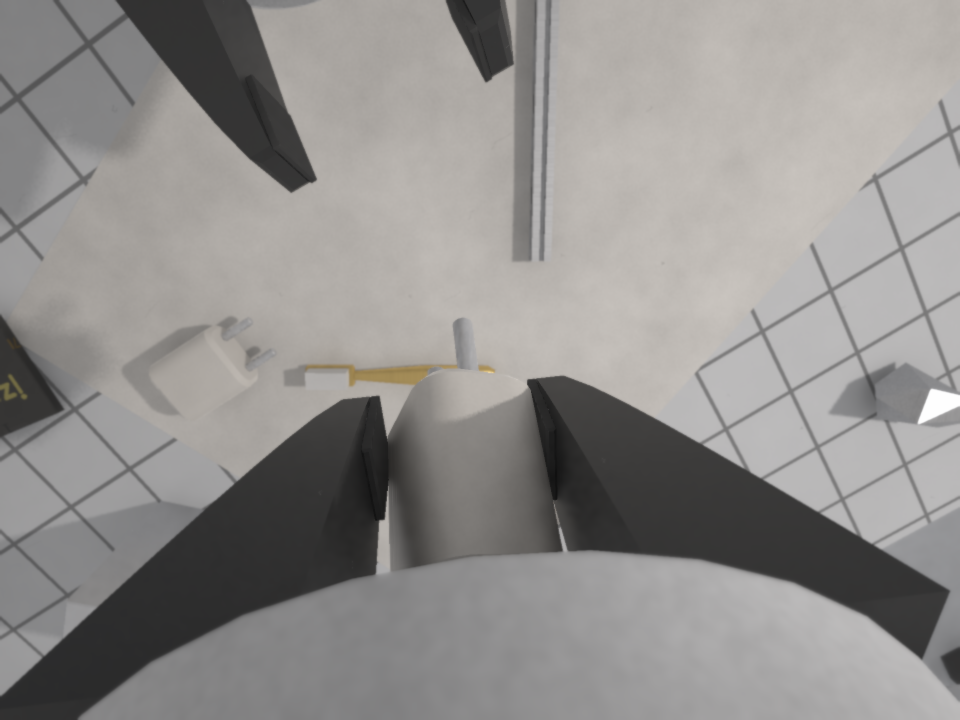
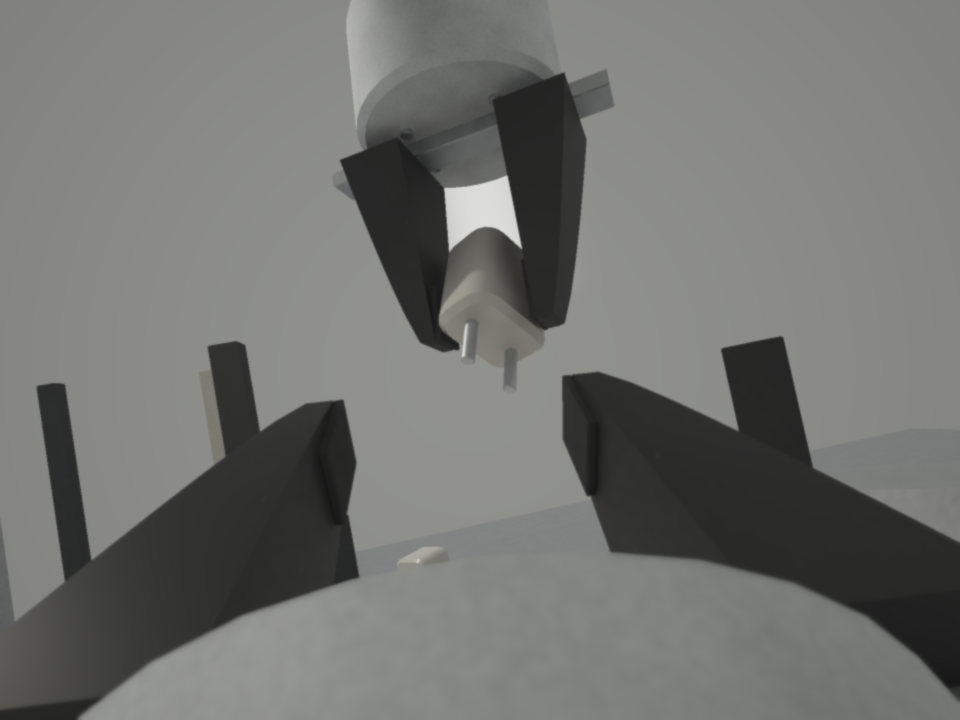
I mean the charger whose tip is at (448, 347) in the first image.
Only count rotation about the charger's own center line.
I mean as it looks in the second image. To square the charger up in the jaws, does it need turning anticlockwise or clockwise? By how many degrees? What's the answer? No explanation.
Clockwise, 23 degrees

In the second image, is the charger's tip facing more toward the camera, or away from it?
Toward
